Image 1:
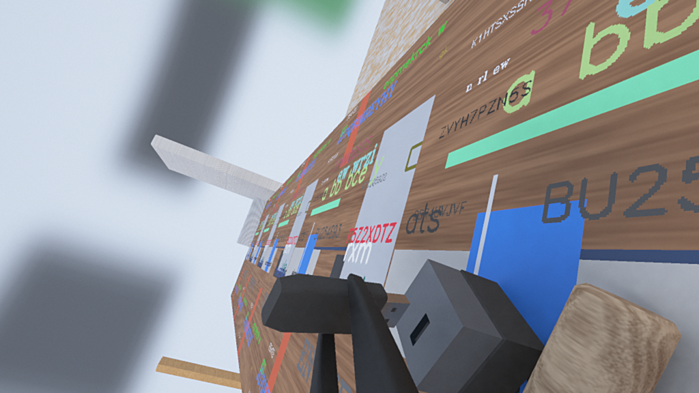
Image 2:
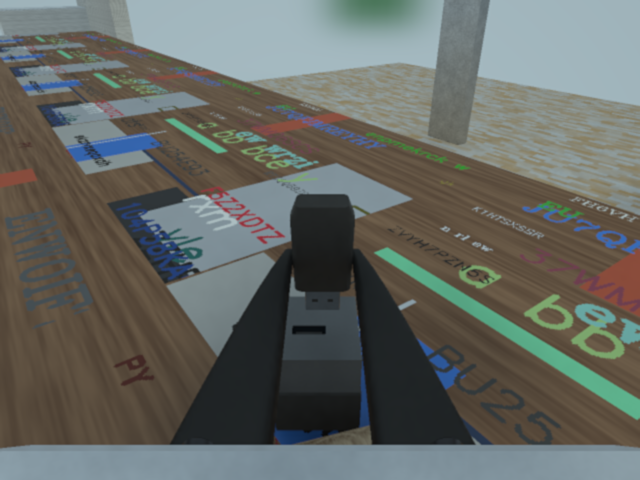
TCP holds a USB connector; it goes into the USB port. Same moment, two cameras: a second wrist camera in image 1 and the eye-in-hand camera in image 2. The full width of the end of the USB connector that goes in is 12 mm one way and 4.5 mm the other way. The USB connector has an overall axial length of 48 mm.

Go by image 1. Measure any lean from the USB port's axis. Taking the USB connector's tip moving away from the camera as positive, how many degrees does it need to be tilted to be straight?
-12°
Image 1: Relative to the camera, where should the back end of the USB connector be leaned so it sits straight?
Away from the camera
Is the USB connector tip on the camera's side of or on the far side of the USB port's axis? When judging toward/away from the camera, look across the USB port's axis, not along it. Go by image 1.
Camera's side
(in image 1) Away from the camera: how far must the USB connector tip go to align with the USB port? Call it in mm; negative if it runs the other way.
3
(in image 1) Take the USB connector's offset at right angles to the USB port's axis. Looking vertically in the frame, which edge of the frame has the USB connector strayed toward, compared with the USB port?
The top edge
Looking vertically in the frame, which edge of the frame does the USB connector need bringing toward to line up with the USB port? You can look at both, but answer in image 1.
The bottom edge
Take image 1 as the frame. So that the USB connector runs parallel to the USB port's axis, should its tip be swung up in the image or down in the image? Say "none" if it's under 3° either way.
Down
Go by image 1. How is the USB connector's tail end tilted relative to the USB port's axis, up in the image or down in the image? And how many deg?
10° down
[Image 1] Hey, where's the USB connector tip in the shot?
(399, 311)
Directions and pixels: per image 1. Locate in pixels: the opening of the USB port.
(419, 329)
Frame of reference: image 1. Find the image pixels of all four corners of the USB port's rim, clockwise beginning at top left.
(425, 312), (430, 322), (412, 346), (409, 336)
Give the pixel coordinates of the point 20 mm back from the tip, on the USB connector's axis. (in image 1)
(353, 307)
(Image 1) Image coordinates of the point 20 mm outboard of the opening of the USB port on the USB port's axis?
(372, 315)
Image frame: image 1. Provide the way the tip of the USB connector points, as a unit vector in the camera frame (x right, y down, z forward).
[0.83, 0.23, 0.50]
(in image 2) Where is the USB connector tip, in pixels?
(322, 305)
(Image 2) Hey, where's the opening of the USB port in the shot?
(308, 329)
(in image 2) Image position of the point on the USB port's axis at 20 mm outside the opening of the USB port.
(308, 285)
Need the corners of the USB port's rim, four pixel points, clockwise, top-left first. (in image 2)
(292, 325), (325, 325), (325, 334), (291, 334)
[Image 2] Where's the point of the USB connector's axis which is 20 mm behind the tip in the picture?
(322, 268)
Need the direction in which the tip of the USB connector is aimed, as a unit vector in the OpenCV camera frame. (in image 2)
[0.00, 0.69, 0.73]
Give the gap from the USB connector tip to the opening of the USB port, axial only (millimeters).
11
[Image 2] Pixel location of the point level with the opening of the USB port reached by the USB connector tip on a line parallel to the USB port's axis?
(322, 329)
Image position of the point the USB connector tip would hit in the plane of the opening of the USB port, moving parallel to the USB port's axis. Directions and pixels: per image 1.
(426, 319)
